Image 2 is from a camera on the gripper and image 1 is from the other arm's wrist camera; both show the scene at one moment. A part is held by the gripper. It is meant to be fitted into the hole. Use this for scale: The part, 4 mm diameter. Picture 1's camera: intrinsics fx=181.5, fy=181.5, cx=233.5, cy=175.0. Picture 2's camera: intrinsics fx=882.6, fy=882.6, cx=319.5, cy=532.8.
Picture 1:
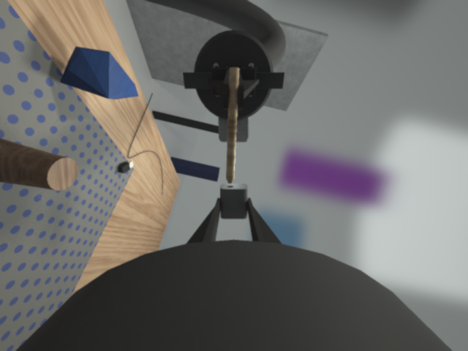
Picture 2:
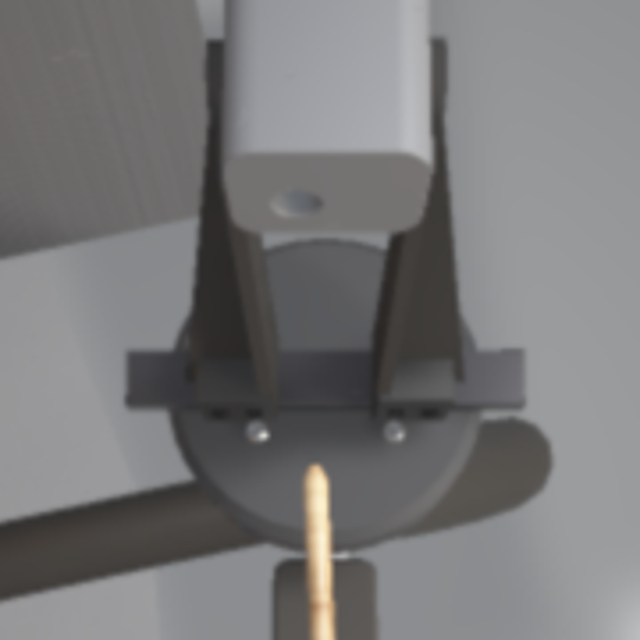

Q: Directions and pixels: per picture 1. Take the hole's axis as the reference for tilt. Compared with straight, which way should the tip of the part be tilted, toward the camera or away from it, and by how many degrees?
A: Toward the camera, 4.0°

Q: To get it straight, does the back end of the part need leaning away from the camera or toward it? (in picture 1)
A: Away from the camera

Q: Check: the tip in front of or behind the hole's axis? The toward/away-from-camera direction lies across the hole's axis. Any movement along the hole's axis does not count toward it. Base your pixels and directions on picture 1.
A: In front

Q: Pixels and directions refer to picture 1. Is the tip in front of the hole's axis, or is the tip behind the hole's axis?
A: In front
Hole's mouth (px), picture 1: (229, 186)
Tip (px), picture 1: (229, 183)
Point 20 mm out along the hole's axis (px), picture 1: (229, 162)
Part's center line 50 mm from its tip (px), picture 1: (234, 69)
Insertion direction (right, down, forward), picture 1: [0.00, 0.98, 0.20]
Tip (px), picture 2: (314, 466)
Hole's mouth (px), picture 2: (296, 204)
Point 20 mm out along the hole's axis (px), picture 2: (295, 369)
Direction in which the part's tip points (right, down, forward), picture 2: [-0.04, -1.00, 0.08]
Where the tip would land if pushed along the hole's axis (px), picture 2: (314, 371)
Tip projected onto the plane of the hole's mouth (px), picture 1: (230, 216)

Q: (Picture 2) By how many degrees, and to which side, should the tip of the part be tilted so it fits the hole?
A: 2.6° to the right

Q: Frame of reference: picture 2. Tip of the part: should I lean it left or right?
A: Right.

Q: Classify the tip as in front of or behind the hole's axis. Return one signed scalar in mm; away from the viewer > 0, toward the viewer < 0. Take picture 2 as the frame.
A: 59.4

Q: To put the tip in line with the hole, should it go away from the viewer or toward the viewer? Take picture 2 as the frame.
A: Toward
